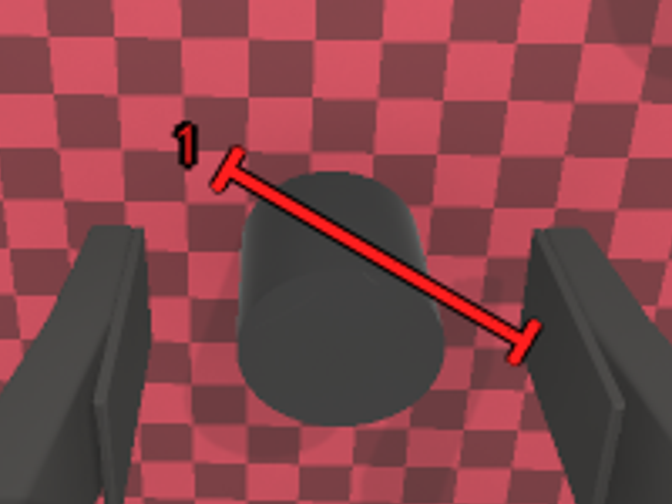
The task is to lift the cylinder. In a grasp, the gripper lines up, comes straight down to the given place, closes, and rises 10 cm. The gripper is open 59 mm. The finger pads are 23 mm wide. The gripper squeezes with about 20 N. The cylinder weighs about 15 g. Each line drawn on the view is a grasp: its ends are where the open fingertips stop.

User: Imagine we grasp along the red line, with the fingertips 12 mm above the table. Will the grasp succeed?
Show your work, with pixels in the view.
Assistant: Open fingertips: [227, 169] and [524, 342]
Way in: clear.
The fingers overlap it by 10 mm from their tips.
Width at the pads: 30 mm
Once gripped, the pads press on it head-on.
Weight: about 15 g
Center of mass: [334, 293], 8 mm horizontally from the middle of where it's gripped
The pads can hold that.
Answer: Yes.
